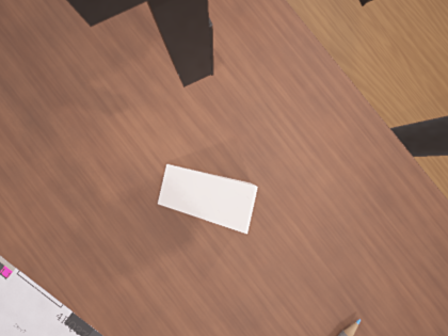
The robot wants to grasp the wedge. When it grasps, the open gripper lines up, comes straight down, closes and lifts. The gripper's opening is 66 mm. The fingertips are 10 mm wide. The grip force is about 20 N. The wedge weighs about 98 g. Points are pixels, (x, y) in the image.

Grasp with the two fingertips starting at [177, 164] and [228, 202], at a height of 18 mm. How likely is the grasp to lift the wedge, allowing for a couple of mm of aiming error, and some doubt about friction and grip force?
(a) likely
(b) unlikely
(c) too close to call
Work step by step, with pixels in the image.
Way in: a finger hits the wedge at [241, 210].
Answer: b
